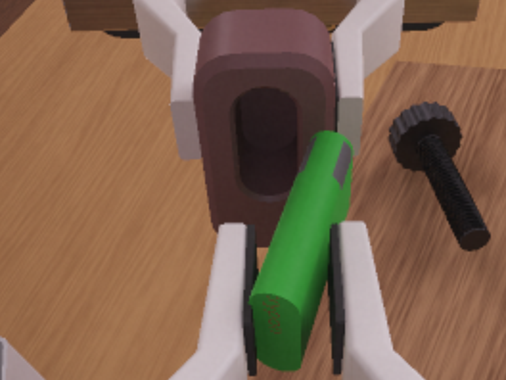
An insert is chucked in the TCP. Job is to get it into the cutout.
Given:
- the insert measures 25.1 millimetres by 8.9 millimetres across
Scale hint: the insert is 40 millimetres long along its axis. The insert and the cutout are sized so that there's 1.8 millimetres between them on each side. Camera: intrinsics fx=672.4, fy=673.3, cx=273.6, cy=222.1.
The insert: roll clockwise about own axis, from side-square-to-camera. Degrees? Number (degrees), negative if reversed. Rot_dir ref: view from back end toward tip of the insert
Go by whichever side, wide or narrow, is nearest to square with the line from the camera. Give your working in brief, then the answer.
Across its tip, its midline runs from (309, 172) to (351, 180)
Square to the camera, that would run from (310, 169) to (350, 183)
So it's rolled about 12° counterclockwise
=> -12

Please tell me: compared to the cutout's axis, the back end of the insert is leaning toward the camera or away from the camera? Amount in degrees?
3° away

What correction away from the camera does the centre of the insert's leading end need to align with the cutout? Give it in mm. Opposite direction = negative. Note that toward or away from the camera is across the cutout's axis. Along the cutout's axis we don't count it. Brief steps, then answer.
Tip at (330, 176), cutout at (267, 149)
Gap along the axis ≈ 1.9 mm
Pushed straight in, it lands at (329, 170)
Its miss has a component of 23.5 px away from the camera
Scale that way ≈ 3.63 px/mm
Offset = 23.5 / 3.63 = 6.5 mm
=> -6.5

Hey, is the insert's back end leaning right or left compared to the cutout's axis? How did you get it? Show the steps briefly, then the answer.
Tip at (330, 176)
30 mm back along its center line: (291, 291)
If it were straight, that would be at (339, 291)
The difference has a component of 47.7 px left
At about 5.57 px/mm, that's 47.7 / 5.57 = 8.6 mm
Its back end leans asin(8.6 / 30) = 17° that way, so its tip points right
=> Left
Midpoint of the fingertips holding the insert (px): (292, 252)
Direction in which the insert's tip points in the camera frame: [0.29, -0.74, 0.61]
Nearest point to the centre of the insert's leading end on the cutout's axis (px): (267, 154)
